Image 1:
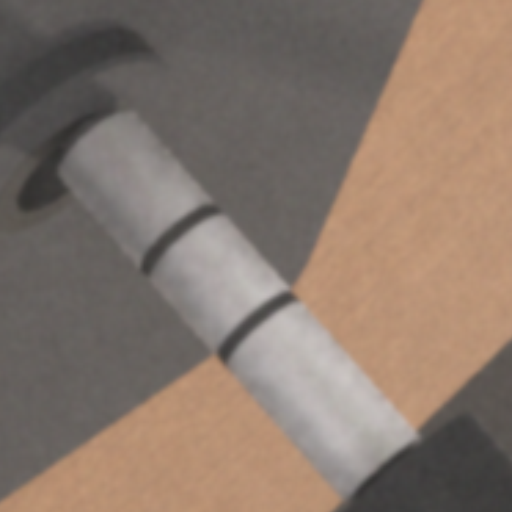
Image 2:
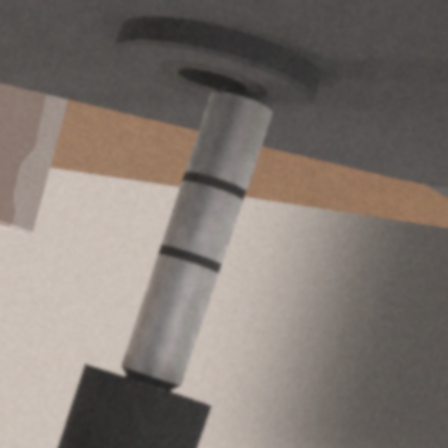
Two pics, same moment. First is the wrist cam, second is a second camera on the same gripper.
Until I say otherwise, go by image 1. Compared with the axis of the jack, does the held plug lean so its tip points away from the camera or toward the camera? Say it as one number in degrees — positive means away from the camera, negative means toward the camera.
-3
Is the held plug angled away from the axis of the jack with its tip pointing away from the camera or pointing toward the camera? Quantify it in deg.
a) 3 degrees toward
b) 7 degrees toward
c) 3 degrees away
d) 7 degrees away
a
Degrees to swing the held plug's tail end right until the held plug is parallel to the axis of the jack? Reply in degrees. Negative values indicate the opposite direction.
2
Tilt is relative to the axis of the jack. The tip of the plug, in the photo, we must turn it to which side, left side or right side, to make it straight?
left
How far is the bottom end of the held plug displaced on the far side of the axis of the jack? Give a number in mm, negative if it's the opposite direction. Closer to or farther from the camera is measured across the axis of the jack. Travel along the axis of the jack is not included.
-2.0
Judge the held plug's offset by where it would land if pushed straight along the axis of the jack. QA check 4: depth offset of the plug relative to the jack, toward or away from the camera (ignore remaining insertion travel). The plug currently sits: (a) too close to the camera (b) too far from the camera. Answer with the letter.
a
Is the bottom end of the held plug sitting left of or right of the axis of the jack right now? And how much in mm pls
Right, 3.1 mm
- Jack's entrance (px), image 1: (58, 172)
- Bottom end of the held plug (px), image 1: (88, 134)
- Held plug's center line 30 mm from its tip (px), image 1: (393, 482)
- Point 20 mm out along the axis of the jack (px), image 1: (262, 391)
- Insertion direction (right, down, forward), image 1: [-0.68, -0.72, 0.13]
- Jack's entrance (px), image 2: (212, 79)
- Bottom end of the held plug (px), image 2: (244, 94)
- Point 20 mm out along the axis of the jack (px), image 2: (158, 279)
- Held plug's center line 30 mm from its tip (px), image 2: (148, 384)
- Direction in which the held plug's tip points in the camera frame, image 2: [0.31, -0.95, -0.06]
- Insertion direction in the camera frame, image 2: [0.26, -0.96, -0.06]
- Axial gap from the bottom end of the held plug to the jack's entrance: 0.3 mm
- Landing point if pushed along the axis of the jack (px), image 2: (245, 91)
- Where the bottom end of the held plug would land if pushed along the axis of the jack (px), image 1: (85, 131)
